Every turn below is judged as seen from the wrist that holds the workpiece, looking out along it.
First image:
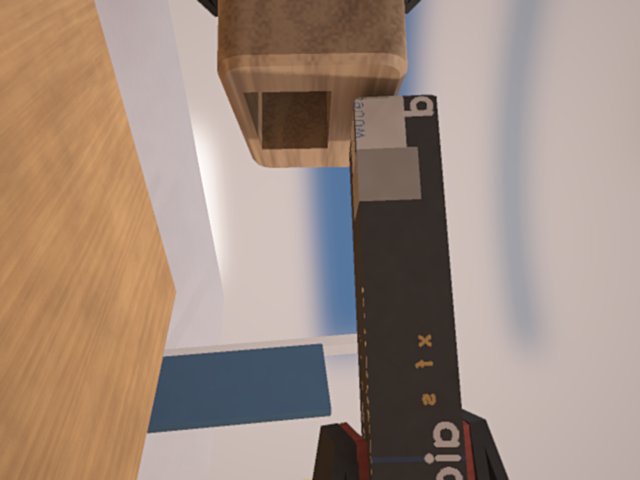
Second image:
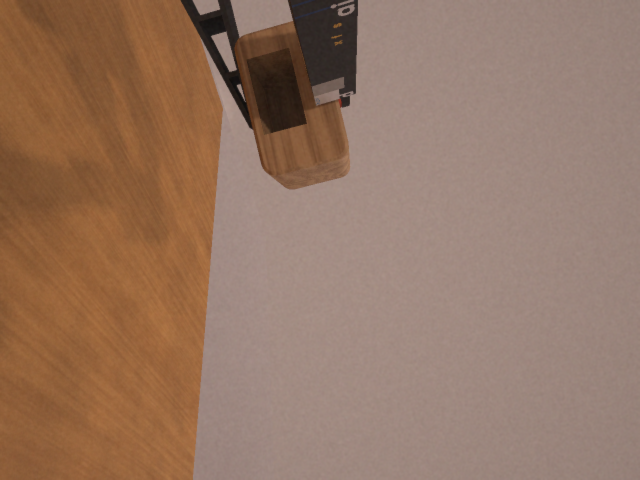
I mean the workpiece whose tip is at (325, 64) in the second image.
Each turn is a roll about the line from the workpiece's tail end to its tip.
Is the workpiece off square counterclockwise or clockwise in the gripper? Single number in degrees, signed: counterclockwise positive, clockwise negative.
14

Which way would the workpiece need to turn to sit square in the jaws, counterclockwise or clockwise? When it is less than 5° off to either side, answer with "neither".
Clockwise

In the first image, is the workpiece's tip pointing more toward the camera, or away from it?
Away
